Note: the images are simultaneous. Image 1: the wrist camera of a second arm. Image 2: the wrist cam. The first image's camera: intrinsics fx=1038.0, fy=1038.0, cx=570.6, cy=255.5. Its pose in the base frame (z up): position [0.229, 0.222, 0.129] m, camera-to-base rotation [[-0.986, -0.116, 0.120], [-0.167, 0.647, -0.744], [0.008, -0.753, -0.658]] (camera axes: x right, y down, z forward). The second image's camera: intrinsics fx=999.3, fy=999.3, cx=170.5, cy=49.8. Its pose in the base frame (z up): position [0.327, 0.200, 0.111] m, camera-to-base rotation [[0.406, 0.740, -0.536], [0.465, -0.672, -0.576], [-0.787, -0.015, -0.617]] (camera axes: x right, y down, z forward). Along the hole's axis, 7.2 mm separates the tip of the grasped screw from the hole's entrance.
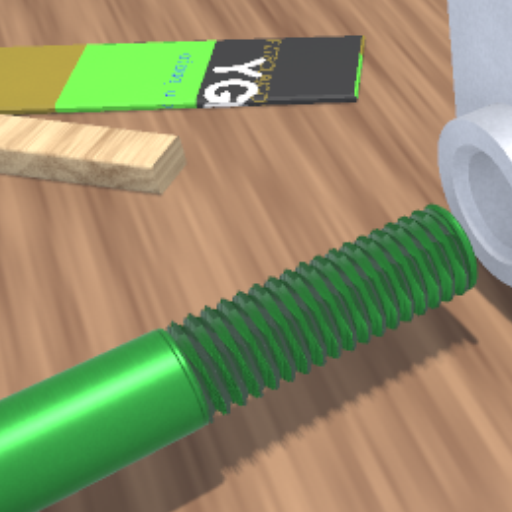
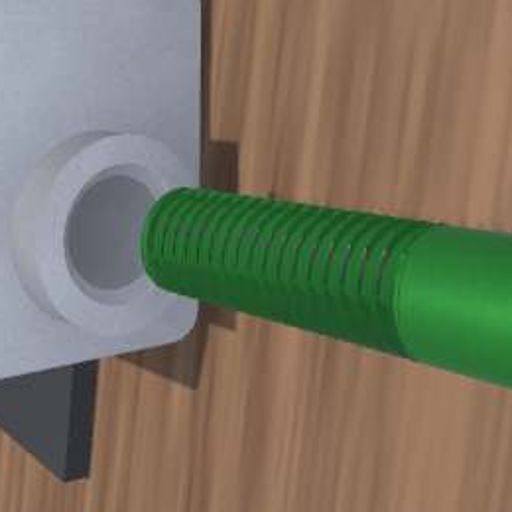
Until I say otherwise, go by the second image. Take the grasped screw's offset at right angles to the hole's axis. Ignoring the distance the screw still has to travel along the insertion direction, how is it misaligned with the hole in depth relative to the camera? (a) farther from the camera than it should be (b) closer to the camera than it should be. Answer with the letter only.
a

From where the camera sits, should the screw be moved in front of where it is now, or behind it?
in front

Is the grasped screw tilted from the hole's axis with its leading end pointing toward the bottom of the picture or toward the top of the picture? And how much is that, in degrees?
Down, 1°

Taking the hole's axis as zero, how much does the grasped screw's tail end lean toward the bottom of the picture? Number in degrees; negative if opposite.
-1

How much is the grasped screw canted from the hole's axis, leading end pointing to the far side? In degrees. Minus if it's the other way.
0
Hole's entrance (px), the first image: (487, 205)
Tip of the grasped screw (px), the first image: (452, 246)
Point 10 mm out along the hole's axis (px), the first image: (436, 229)
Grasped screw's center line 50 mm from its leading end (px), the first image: (157, 388)
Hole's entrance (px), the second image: (123, 234)
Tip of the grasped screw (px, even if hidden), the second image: (180, 239)
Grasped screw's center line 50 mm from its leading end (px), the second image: (467, 300)
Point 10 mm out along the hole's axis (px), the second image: (164, 244)
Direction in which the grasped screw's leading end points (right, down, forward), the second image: [-0.61, 0.02, 0.79]
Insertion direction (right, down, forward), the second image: [-0.62, 0.00, 0.79]
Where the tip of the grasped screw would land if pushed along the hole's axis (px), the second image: (151, 232)
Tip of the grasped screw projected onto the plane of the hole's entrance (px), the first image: (488, 229)

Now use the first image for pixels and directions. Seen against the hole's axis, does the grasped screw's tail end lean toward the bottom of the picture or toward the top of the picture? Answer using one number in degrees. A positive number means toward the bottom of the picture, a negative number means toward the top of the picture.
0
